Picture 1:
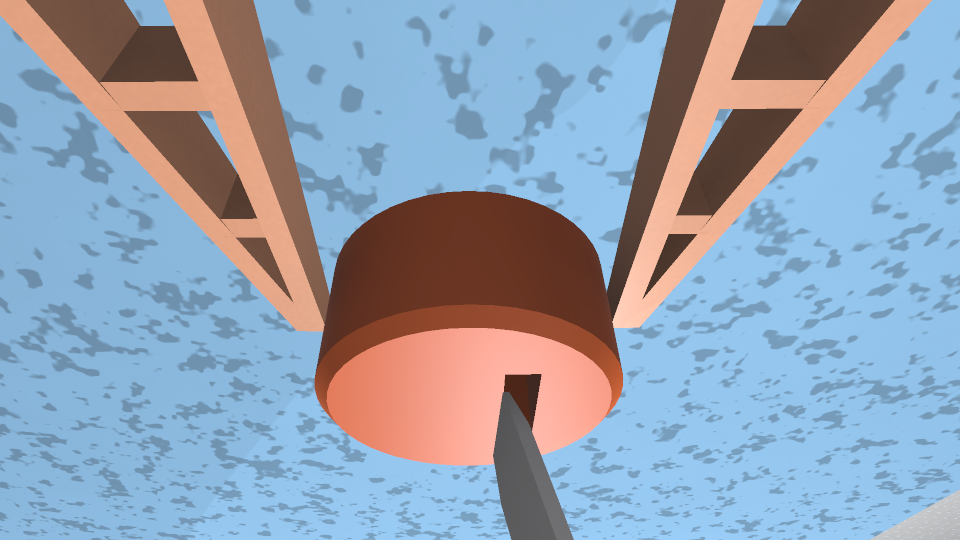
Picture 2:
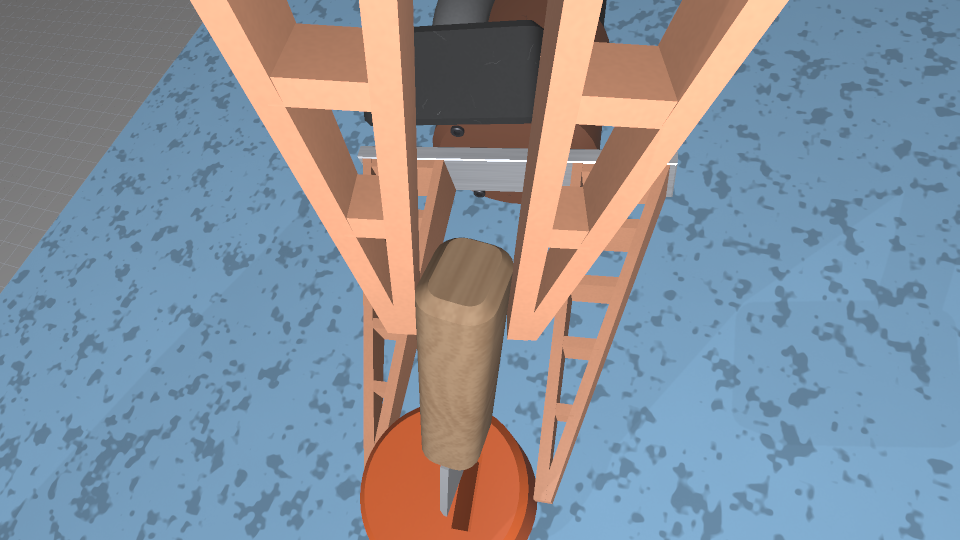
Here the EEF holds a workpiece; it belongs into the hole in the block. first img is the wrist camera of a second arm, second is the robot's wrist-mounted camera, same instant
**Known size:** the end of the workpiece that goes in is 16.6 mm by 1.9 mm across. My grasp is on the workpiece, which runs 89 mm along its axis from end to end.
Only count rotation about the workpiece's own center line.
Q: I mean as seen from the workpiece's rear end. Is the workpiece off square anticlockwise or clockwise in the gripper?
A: Clockwise

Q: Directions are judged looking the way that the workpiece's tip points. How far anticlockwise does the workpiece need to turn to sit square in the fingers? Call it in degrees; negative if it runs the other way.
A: 17

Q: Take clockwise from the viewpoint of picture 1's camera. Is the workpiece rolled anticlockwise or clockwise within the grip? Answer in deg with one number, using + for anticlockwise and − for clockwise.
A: -17

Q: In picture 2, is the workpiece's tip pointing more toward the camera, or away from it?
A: Away
